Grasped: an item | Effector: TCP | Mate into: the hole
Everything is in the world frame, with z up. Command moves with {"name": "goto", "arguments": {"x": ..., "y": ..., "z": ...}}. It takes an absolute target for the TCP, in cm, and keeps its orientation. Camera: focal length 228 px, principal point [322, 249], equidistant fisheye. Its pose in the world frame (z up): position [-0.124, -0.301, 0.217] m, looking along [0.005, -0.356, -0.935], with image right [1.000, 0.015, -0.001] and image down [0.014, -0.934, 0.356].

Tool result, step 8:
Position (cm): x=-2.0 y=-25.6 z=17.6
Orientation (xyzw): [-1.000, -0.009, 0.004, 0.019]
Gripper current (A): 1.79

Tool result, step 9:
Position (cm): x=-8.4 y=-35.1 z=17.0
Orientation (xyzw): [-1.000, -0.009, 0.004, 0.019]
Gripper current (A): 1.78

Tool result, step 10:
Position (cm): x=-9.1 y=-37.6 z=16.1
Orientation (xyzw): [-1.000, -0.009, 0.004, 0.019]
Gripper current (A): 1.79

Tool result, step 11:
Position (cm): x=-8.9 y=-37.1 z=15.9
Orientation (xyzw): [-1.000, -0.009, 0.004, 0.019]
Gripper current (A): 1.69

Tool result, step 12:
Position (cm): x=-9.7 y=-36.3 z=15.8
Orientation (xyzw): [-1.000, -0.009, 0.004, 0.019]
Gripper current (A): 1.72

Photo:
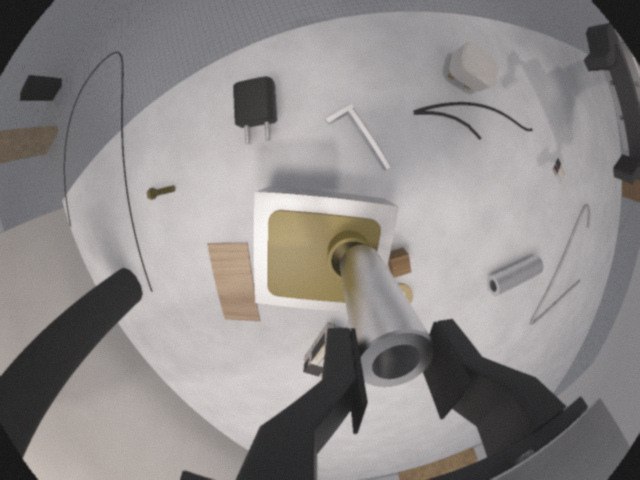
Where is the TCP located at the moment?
x=-9.7 y=-36.3 z=15.8

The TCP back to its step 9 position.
{"name": "goto", "arguments": {"x": -8.4, "y": -35.1, "z": 17.0}}

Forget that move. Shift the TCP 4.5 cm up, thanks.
{"name": "goto", "arguments": {"x": -9.7, "y": -36.3, "z": 20.3}}

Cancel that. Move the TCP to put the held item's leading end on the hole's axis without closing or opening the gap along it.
{"name": "goto", "arguments": {"x": -10.3, "y": -36.2, "z": 15.8}}
